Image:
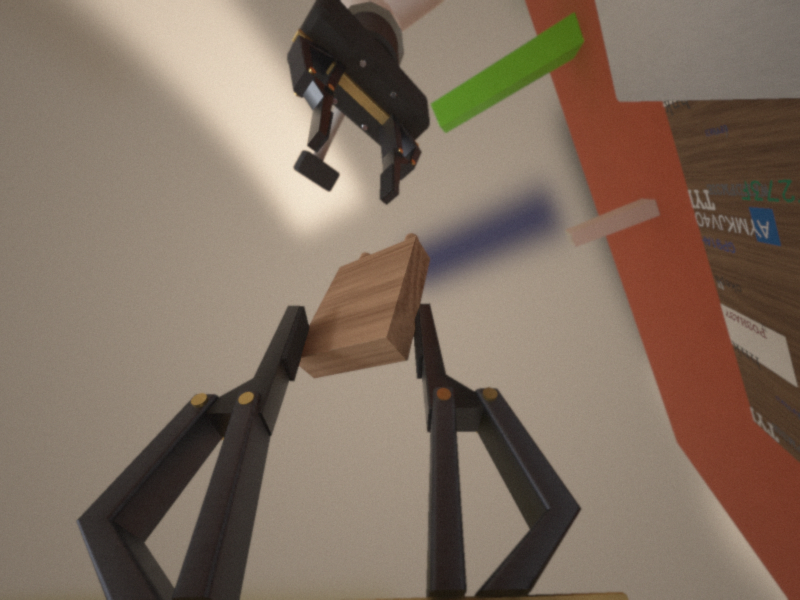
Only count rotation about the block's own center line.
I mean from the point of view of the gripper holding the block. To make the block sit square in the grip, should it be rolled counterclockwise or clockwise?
clockwise

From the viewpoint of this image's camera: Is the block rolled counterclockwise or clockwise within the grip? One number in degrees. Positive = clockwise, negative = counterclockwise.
-31.4

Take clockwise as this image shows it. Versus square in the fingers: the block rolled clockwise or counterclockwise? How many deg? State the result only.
31.4° counterclockwise
